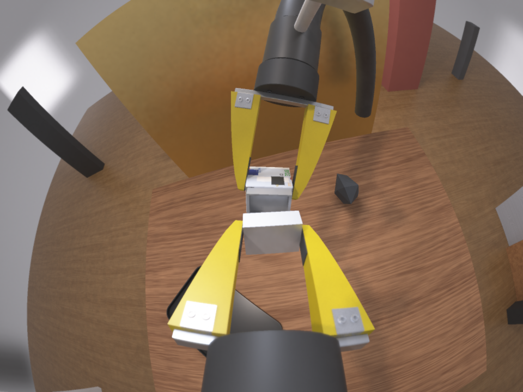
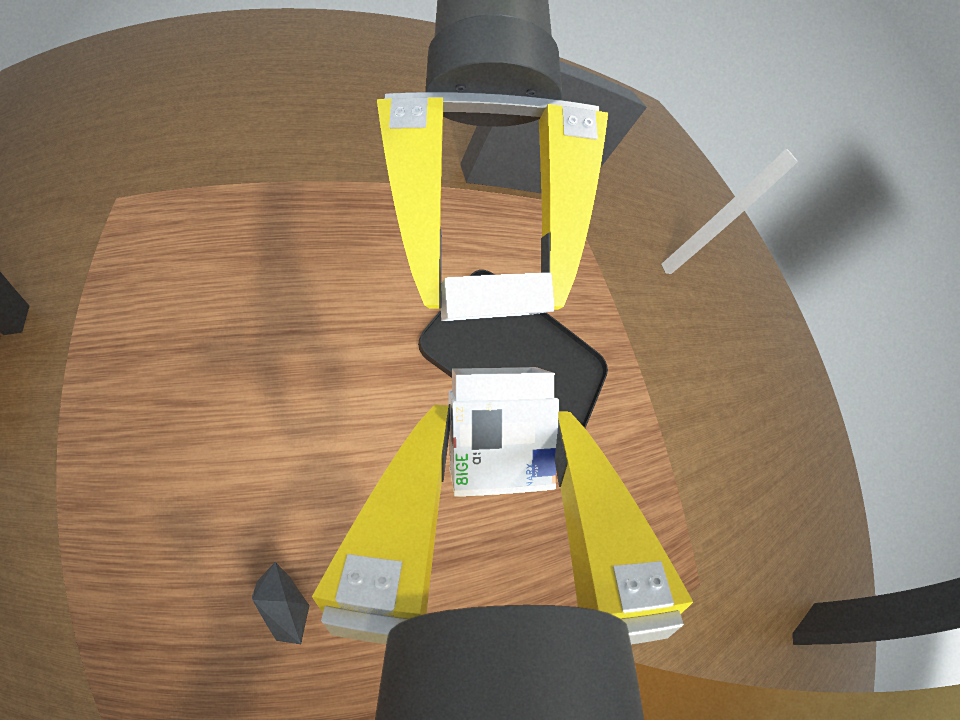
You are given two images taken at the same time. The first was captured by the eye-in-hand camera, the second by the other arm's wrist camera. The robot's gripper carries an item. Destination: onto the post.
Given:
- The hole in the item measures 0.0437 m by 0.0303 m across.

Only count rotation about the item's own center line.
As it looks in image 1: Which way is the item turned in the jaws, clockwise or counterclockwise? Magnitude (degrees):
5 deg counterclockwise

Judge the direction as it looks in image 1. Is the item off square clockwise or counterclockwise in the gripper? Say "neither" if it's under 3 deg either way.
counterclockwise
